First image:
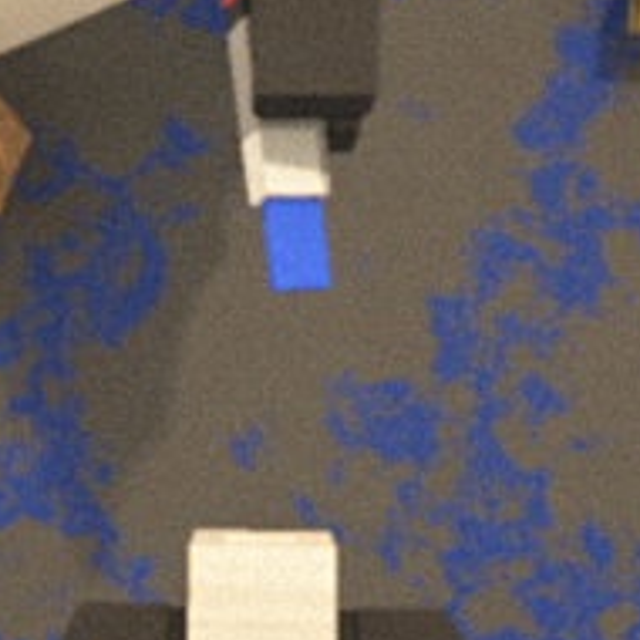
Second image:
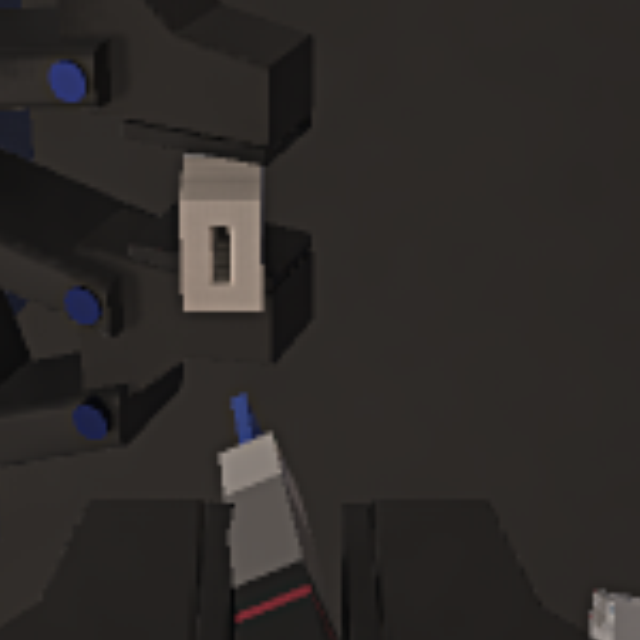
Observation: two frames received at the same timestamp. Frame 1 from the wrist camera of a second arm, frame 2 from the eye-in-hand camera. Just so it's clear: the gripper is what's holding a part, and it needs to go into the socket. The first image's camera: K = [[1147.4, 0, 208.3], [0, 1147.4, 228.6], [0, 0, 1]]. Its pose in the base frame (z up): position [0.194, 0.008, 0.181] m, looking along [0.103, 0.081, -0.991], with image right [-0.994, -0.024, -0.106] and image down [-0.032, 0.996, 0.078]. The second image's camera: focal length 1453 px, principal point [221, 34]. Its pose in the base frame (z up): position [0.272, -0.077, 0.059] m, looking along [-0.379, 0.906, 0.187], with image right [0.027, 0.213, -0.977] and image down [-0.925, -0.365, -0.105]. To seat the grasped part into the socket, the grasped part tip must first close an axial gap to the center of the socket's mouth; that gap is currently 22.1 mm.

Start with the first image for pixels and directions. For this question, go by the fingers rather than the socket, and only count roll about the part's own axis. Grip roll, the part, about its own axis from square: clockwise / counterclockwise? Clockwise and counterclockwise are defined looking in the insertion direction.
counterclockwise
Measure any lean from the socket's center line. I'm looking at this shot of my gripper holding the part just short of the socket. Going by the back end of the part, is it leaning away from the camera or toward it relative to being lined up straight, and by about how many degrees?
Away from the camera, 6.6°
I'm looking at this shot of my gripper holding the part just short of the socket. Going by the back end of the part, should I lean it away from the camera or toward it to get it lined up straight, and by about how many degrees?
Toward the camera, 6.6°
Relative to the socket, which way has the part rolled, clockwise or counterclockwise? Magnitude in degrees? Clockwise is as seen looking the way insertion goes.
counterclockwise, 20.9°
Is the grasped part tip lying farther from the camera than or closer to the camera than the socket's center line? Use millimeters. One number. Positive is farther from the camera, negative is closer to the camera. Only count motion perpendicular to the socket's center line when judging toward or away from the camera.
3
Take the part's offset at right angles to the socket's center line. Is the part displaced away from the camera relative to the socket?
Yes
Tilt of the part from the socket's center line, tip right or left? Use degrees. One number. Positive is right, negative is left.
6.4
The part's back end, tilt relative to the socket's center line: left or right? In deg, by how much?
left, 6.4°
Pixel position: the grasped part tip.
[300, 289]
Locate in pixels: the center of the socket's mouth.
[262, 538]
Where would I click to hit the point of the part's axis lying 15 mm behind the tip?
[283, 134]
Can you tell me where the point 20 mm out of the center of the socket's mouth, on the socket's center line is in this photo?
[263, 311]
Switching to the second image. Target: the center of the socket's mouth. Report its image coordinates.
[221, 256]
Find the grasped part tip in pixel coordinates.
[250, 421]
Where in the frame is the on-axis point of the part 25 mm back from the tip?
[286, 606]
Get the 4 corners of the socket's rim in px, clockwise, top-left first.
[211, 228], [229, 228], [230, 284], [213, 284]
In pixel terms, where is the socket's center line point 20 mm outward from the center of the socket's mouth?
[212, 372]
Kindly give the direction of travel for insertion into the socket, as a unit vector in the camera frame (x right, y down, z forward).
[0.04, -0.35, 0.94]
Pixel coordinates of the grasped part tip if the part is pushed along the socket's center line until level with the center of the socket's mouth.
[254, 287]
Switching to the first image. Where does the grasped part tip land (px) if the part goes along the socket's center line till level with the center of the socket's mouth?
[300, 533]
